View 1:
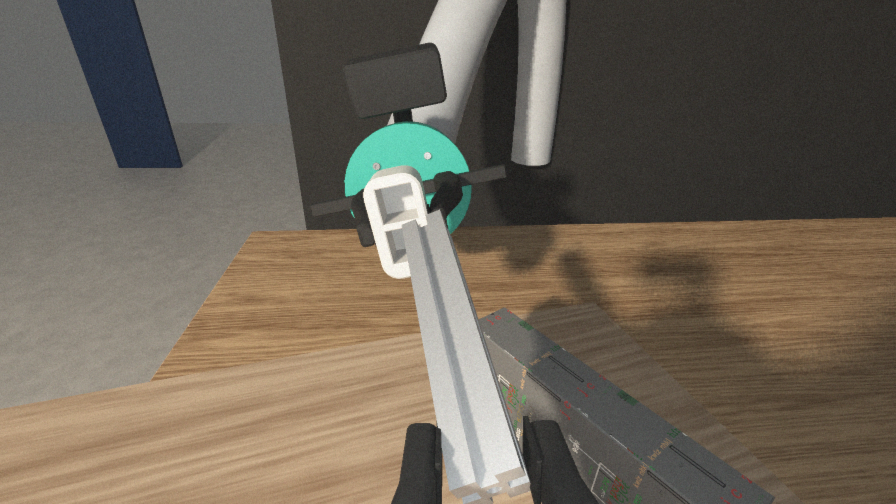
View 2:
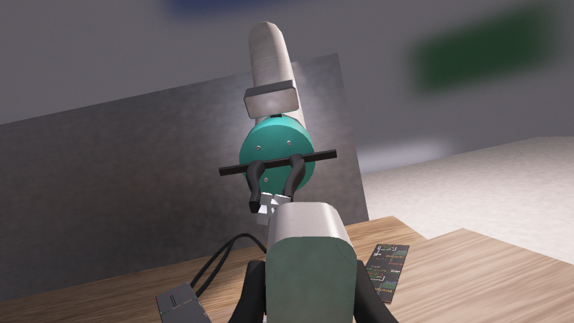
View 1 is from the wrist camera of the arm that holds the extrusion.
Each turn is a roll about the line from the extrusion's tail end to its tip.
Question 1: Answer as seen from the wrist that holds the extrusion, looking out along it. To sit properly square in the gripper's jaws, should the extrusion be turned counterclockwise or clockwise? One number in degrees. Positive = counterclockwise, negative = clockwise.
-18

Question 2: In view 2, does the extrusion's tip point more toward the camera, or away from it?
toward
